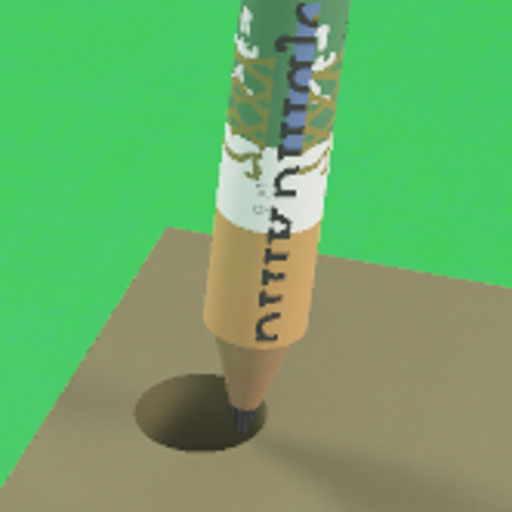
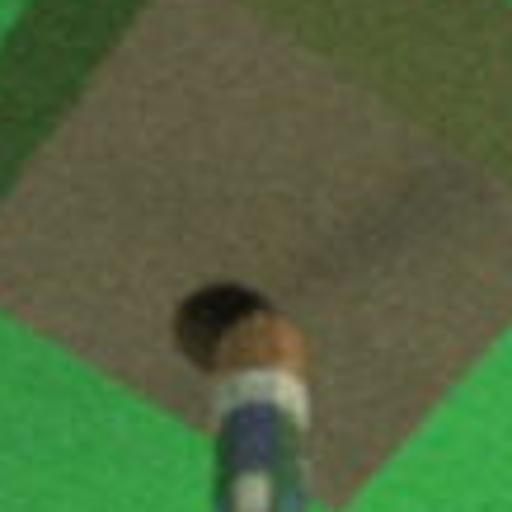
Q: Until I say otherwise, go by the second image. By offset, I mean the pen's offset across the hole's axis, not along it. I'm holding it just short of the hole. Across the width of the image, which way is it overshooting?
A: To the right.
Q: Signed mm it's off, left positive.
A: -3.6 mm
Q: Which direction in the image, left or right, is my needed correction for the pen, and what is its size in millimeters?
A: Left, 3.6 mm
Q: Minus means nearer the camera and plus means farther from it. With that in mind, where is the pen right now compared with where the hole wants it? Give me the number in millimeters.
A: -2.4 mm
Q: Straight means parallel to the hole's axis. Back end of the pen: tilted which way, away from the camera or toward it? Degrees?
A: Toward the camera, 5.2°
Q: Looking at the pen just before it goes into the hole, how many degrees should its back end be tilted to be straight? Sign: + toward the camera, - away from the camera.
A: -5.2°
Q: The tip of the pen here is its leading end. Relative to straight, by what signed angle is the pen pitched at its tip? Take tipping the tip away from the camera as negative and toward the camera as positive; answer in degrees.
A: -5.2°
